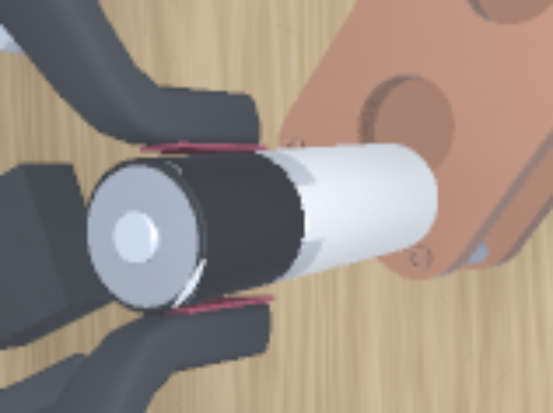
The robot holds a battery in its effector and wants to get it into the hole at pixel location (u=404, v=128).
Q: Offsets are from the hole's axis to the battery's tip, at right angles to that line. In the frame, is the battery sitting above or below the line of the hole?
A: Below
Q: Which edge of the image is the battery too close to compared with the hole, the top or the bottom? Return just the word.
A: bottom
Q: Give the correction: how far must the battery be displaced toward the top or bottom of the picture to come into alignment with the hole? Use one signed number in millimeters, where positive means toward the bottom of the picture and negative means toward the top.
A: -12.2 mm
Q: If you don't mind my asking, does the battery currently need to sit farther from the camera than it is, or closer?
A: farther
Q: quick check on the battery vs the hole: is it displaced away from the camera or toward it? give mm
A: toward the camera, 3.4 mm
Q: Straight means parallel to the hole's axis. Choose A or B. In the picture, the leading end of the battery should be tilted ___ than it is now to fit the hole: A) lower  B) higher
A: A
